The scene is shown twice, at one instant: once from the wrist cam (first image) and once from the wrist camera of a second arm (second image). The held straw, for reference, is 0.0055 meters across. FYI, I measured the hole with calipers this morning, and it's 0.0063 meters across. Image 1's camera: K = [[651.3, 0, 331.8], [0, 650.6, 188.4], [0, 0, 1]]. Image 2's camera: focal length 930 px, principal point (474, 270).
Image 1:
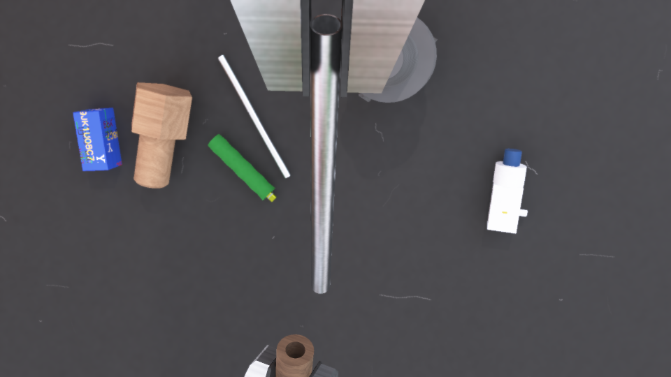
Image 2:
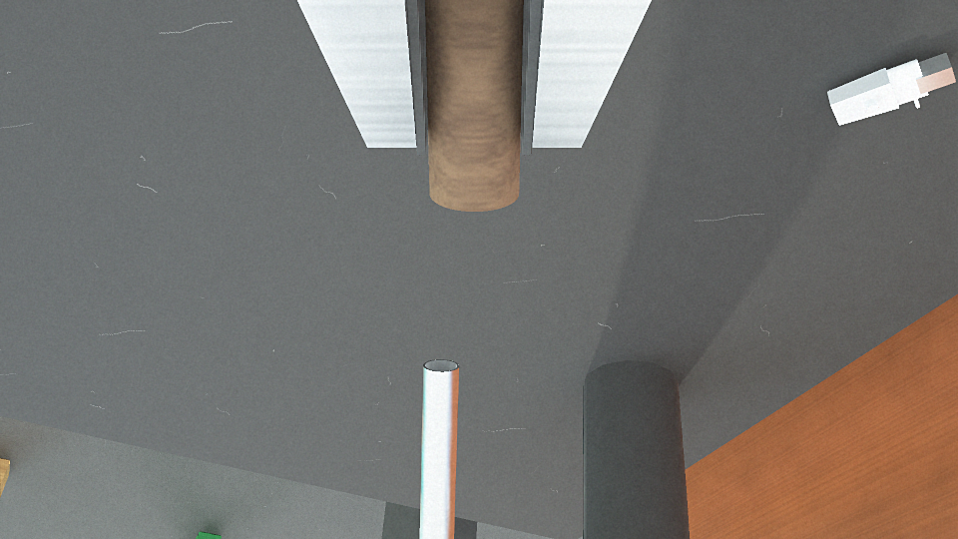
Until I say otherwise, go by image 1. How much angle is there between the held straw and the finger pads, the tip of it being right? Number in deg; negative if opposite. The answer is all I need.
0
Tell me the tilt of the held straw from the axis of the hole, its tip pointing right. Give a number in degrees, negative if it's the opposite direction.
+2
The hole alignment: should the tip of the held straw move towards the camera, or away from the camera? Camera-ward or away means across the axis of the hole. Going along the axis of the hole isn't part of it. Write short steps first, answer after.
Image 1: tip at (320, 285), hole at (295, 349)
Image 2: tip at (441, 365), hole at (474, 193)
Let g be the gap along the axis, d the offset away from image 1's camera, and s the offset to the right in image 1
s ≈ 5.9 mm
In image 1 it looks 18.7 mm out along the axis: 0.57 g + 0.82 d - 0.02 s = 18.7
In image 2 it looks 26.1 mm out along the axis: 0.92 g - 0.38 d - 0.12 s = 26.1
Solving: g = 30.0 mm, d = 2.1 mm
=> Towards
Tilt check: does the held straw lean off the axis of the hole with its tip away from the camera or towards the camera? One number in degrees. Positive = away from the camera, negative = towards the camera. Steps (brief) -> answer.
Tip at (320, 285)
50 mm back along its center line: (322, 184)
If it were straight, that would be at (334, 148)
The difference has a component of 31.6 px towards the camera
At about 2.68 px/mm, that's 31.6 / 2.68 = 11.8 mm
Its rear end leans asin(11.8 / 50) = 14° that way, so its tip points away from the camera
=> +14
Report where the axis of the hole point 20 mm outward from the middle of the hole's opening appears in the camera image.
(298, 310)
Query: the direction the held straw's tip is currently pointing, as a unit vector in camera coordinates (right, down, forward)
[-0.02, 0.58, 0.81]
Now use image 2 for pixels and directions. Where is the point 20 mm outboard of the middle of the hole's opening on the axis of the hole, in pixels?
(474, 321)
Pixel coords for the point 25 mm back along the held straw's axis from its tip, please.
(437, 514)
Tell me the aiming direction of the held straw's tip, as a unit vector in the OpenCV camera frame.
[0.03, -0.97, -0.25]
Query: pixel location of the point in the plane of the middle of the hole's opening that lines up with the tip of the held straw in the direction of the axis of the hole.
(437, 182)
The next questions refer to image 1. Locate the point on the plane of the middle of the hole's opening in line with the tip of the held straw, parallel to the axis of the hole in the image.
(314, 346)
